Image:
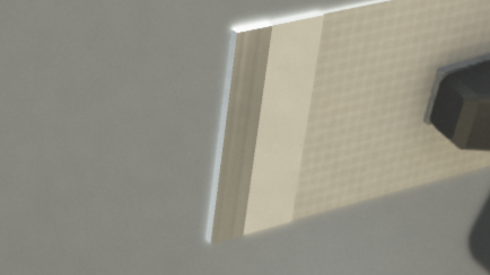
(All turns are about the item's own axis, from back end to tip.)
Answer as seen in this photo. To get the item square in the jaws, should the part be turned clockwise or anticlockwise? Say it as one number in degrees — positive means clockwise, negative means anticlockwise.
7

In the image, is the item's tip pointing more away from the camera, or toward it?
Toward

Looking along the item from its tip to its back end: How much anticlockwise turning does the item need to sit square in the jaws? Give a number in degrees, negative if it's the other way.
-7
